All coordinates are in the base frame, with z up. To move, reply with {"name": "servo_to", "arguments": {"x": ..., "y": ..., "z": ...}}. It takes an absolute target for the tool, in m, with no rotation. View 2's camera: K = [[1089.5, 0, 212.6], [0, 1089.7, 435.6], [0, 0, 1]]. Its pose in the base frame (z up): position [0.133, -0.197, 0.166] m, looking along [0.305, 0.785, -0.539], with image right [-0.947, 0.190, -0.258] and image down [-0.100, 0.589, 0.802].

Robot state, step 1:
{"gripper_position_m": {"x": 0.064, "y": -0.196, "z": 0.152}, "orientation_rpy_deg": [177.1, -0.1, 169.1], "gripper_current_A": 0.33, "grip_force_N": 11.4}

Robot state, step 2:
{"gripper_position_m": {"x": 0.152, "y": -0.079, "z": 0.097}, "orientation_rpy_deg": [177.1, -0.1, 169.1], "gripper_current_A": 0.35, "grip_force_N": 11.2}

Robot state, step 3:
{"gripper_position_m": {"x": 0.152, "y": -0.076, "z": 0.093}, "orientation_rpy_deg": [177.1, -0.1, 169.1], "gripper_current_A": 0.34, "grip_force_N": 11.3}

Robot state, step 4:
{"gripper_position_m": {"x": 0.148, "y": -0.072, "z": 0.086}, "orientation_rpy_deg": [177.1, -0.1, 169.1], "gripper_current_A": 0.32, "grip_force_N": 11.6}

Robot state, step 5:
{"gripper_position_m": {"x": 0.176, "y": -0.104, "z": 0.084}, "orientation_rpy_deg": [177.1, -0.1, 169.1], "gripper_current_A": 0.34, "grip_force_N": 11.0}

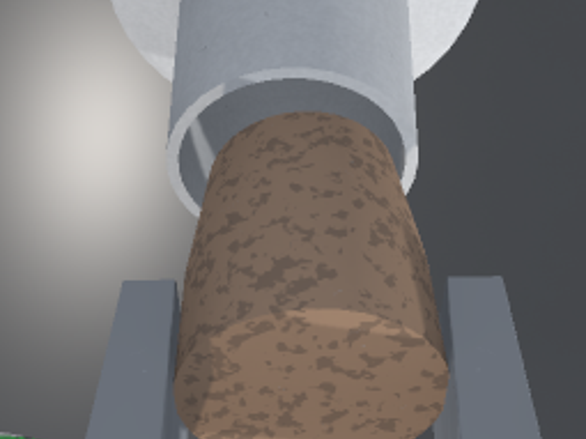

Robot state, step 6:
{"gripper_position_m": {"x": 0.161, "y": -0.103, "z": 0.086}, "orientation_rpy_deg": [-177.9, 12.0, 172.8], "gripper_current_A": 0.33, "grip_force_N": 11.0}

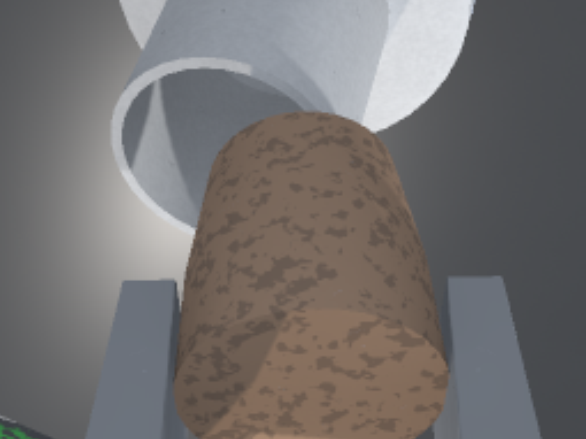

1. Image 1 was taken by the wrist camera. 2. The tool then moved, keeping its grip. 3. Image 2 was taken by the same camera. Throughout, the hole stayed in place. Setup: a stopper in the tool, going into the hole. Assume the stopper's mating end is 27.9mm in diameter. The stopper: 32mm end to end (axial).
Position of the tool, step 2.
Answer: {"x": 0.152, "y": -0.079, "z": 0.097}
